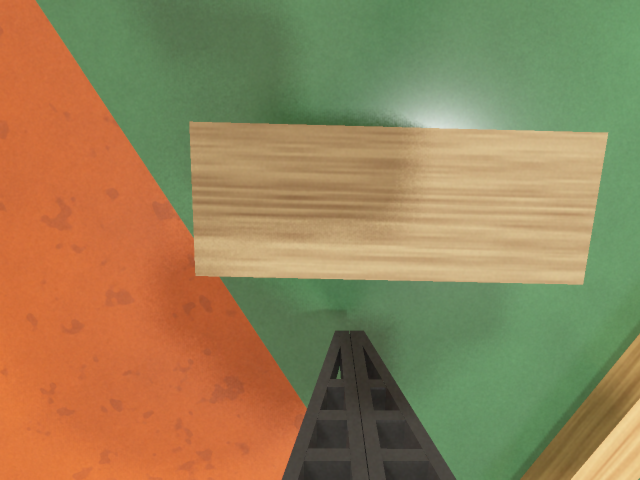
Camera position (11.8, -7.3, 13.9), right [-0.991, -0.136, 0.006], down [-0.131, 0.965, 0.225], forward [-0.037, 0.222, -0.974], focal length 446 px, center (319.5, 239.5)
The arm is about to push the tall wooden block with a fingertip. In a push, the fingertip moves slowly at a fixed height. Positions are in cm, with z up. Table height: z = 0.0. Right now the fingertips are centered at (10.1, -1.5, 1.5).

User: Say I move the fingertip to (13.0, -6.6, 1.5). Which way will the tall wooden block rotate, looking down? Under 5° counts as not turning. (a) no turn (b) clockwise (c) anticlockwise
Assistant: b

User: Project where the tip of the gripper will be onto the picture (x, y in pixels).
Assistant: (272, 156)

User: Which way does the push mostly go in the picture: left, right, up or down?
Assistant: up

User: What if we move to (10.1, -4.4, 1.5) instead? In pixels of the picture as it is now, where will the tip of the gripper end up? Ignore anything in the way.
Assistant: (364, 248)

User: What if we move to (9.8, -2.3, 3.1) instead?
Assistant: (366, 339)

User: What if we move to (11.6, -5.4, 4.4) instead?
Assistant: (315, 223)
